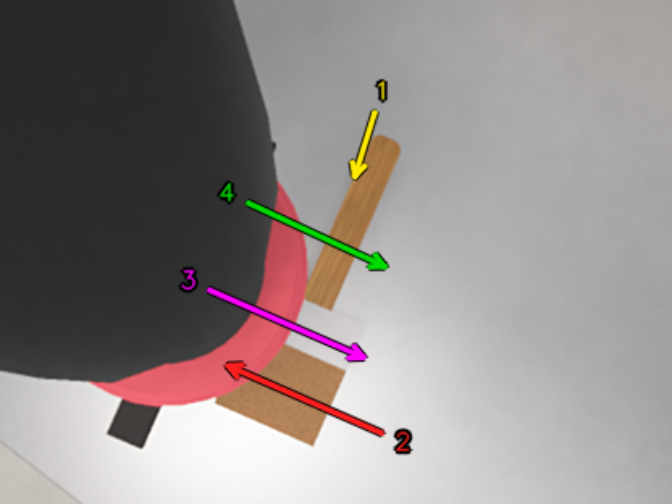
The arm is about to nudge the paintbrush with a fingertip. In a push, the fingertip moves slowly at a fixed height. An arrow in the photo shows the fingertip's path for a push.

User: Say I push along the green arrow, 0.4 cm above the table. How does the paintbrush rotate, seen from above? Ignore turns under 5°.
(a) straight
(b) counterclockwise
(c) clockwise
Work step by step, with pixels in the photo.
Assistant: The push goes from [248, 203] to [384, 266].
In the photo, it goes mostly right.
The center of mass is at [310, 315].
The push's line passes above the center of mass.
Pushing right, above the center of mass, turns it clockwise.
Answer: c
